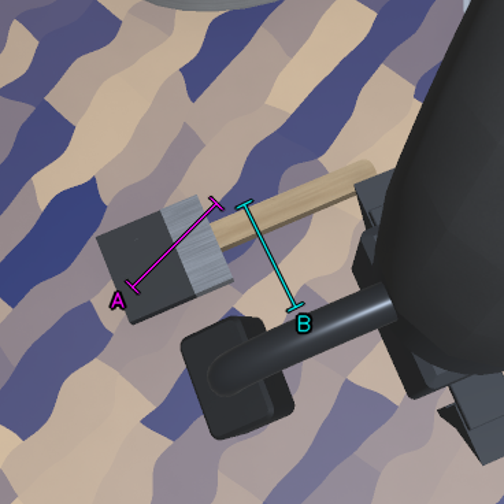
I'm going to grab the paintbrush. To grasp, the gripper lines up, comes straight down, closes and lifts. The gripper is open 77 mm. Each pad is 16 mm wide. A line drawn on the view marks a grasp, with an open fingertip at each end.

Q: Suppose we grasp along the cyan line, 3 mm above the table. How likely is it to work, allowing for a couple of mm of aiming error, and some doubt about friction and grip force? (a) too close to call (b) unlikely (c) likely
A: c
